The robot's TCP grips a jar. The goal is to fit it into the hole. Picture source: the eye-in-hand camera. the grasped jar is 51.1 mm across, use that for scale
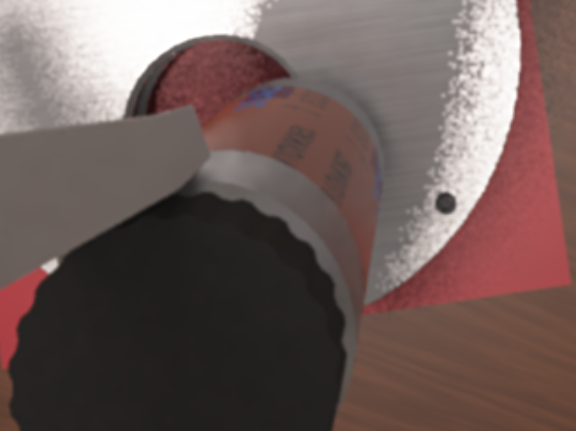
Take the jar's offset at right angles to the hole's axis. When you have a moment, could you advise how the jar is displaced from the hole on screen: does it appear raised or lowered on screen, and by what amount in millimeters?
Lowered, 9.0 mm

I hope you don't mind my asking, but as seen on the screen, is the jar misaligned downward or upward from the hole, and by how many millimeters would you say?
Downward, 9.0 mm

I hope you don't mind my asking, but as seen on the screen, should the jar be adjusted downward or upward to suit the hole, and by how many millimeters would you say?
Upward, 9.0 mm

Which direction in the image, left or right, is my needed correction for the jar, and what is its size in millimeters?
Left, 23.6 mm

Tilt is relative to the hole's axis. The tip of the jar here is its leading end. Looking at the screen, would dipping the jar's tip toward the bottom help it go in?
Yes

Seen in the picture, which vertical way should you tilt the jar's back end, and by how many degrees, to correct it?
Up, 2°
